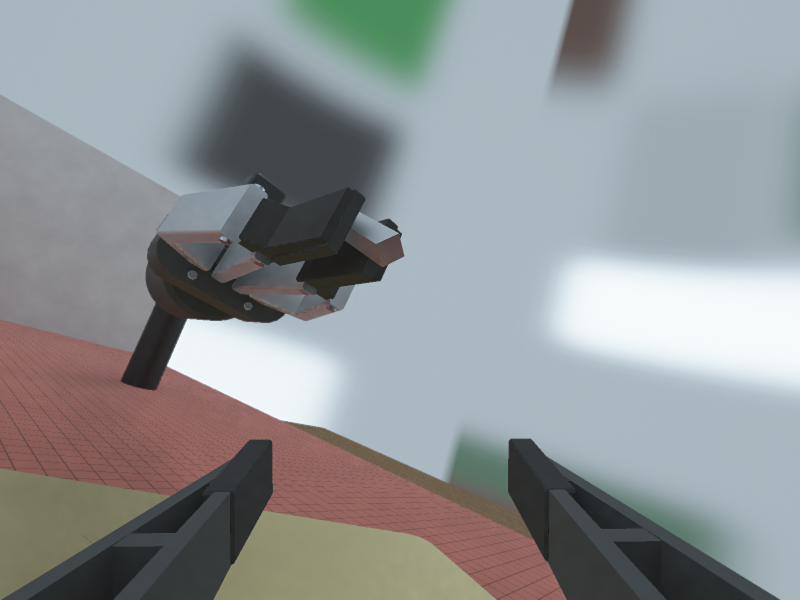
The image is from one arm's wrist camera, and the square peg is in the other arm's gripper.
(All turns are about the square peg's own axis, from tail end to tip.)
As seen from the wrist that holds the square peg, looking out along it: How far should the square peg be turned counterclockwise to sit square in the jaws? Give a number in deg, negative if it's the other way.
-32
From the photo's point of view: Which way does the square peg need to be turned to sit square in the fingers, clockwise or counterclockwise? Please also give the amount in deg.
counterclockwise, 32°
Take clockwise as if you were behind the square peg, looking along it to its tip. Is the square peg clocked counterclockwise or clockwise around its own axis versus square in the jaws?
counterclockwise
